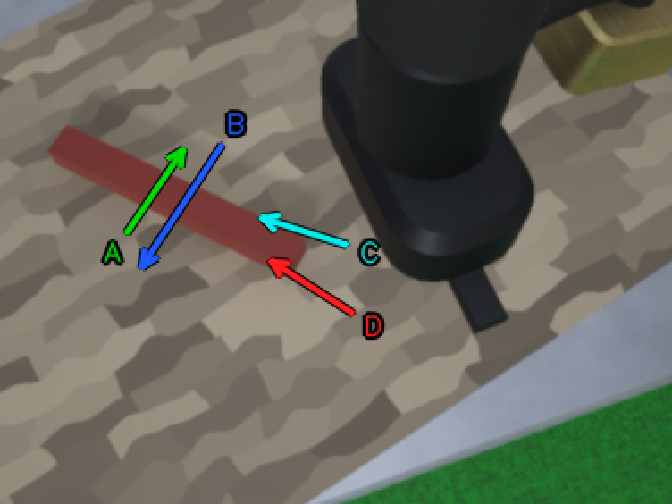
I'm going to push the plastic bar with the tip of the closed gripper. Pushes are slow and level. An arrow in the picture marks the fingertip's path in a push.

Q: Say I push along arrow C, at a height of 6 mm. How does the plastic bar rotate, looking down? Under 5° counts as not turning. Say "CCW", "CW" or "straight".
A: straight
